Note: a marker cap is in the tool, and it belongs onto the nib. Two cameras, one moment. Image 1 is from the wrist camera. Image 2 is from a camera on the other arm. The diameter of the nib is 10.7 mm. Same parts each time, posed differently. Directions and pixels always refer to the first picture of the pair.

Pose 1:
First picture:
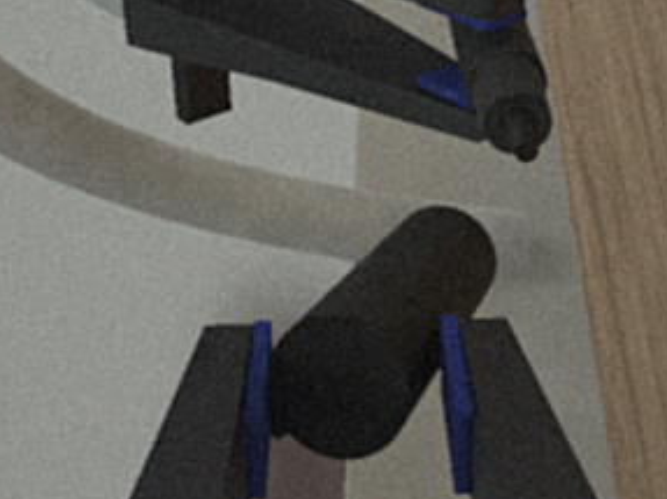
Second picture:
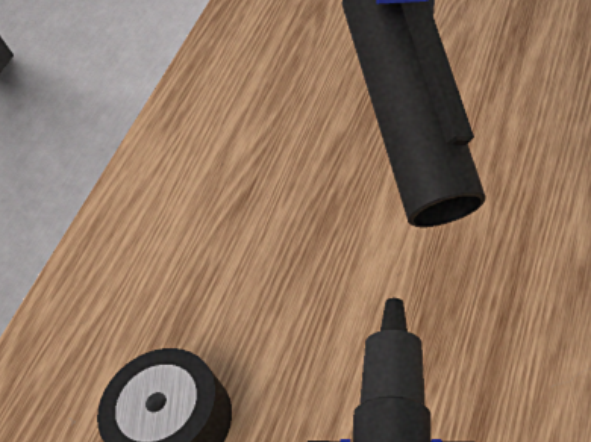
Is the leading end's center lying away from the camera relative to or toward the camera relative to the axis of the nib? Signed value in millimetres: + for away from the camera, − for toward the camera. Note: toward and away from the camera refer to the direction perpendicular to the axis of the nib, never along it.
6.2

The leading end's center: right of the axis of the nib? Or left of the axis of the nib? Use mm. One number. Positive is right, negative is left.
-13.4

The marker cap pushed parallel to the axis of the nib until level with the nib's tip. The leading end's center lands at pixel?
[436, 212]

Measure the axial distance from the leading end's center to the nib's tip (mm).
11.0 mm

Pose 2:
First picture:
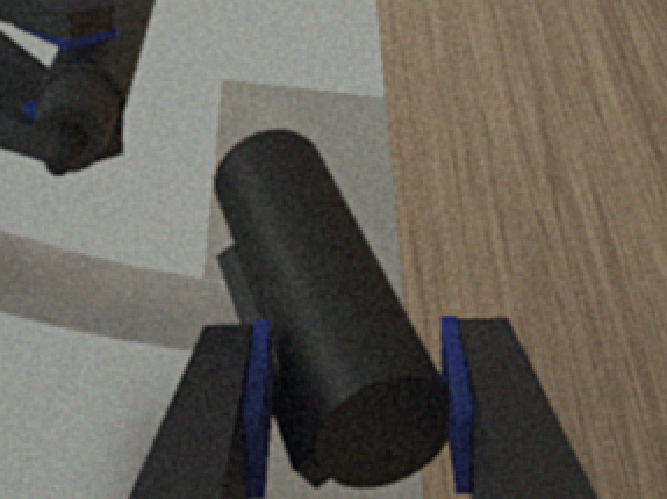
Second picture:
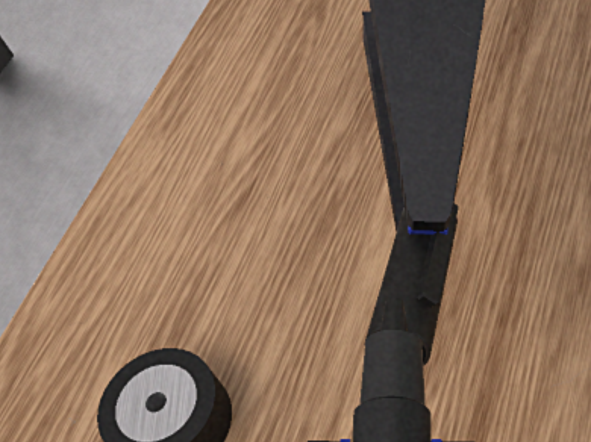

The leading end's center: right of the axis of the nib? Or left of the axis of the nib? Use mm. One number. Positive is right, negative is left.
25.6

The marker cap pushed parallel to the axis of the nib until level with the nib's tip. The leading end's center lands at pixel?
[268, 161]

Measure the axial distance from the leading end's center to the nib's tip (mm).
4.4 mm

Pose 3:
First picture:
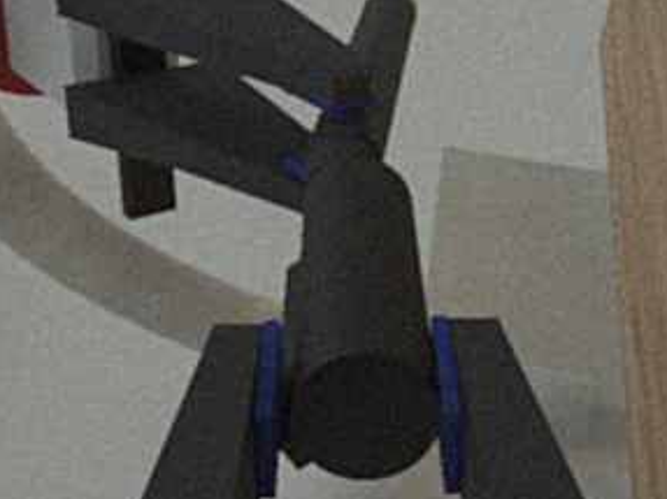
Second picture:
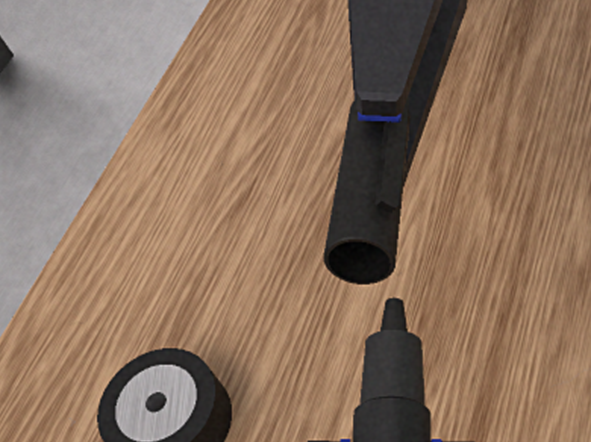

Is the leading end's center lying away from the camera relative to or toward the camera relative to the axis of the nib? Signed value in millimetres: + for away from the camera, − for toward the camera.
-8.3

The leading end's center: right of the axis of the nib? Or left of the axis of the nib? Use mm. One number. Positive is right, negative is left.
3.7

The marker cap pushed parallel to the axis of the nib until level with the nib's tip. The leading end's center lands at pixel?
[367, 170]

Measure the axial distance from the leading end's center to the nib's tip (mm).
12.4 mm
